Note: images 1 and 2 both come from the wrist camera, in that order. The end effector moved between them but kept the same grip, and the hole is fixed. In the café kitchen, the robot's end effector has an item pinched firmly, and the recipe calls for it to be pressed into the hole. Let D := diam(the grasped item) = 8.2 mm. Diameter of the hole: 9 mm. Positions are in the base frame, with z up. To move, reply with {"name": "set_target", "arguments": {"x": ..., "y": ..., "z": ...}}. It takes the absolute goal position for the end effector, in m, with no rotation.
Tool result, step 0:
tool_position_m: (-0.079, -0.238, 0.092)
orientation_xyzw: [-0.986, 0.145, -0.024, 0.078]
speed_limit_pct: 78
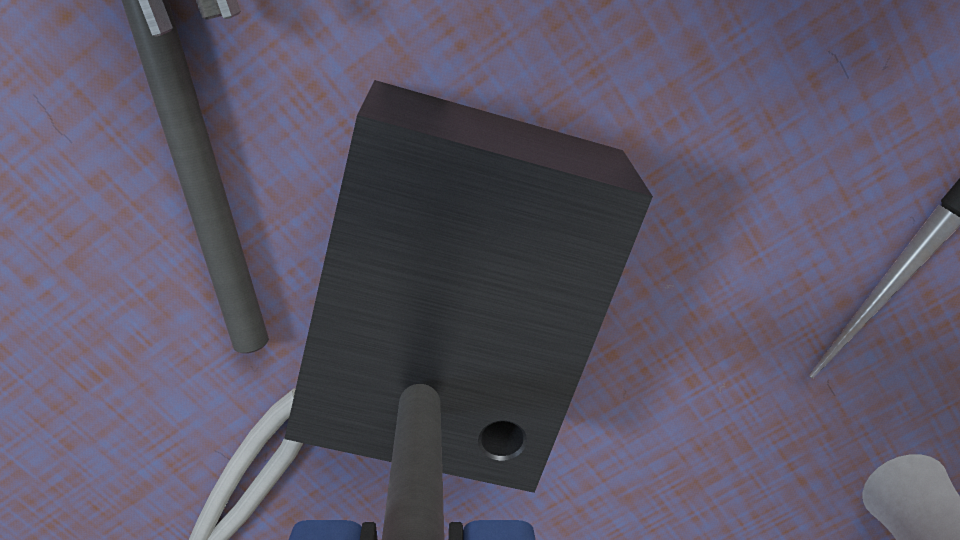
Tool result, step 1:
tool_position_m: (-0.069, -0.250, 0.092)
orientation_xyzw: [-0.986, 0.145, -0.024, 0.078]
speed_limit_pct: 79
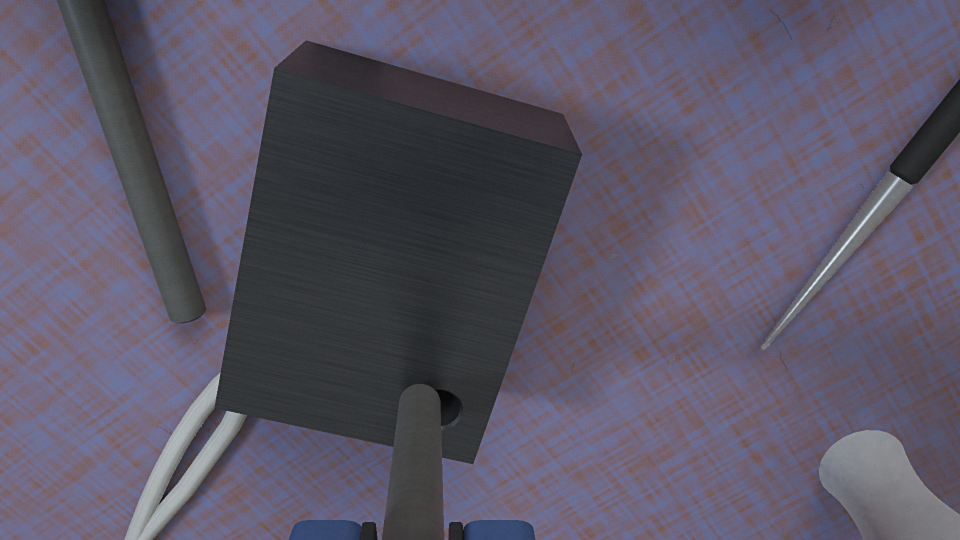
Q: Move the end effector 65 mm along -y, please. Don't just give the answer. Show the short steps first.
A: Now at (-0.069, -0.250, 0.092)
Move by (0.000, -0.065, 0.000)
x: -0.069 + 0.000 = -0.069
y: -0.250 - 0.065 = -0.315
z: 0.092 + 0.000 = 0.092
Answer: {"name": "set_target", "arguments": {"x": -0.069, "y": -0.315, "z": 0.092}}

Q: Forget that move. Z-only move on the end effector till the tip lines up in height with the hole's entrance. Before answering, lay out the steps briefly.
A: Now at (-0.069, -0.250, 0.092)
Move by (0.000, 0.000, -0.003)
x: -0.069 + 0.000 = -0.069
y: -0.250 + 0.000 = -0.250
z: 0.092 - 0.003 = 0.089
Answer: {"name": "set_target", "arguments": {"x": -0.069, "y": -0.250, "z": 0.089}}
